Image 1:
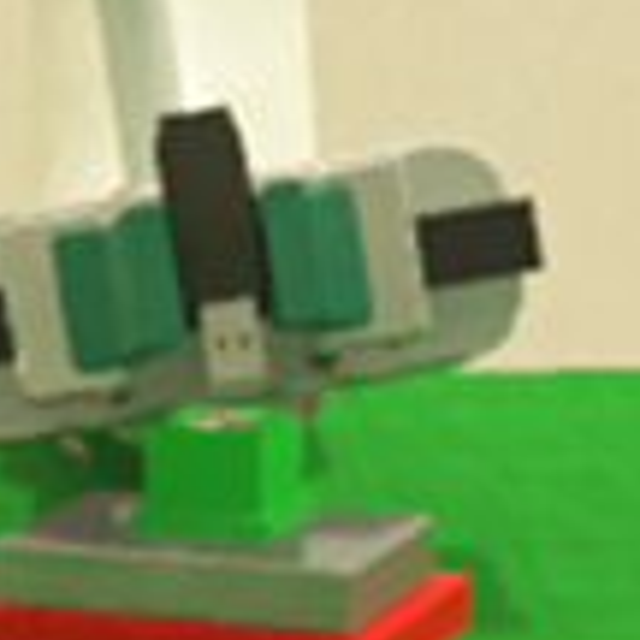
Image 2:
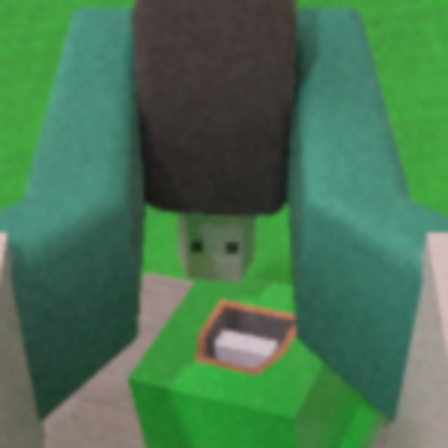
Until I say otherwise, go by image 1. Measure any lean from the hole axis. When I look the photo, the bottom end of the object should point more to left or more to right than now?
left

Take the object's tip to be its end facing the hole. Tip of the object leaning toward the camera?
Yes

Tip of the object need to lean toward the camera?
No

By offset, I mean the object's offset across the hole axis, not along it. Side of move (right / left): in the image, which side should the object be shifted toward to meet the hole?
Left

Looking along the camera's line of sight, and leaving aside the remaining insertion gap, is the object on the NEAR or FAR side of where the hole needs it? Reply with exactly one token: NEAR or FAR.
NEAR

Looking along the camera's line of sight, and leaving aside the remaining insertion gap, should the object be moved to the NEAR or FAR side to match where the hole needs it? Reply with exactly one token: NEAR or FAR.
FAR

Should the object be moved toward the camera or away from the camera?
away from the camera
